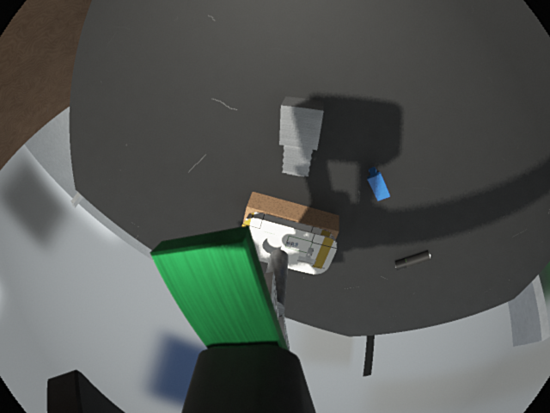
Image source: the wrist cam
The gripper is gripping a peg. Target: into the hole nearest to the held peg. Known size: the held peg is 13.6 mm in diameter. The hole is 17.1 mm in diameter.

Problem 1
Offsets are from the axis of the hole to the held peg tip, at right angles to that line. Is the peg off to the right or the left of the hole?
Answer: It's off to the right.

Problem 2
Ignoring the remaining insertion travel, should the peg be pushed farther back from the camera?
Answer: Yes.

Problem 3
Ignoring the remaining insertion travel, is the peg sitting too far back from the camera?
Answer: No.
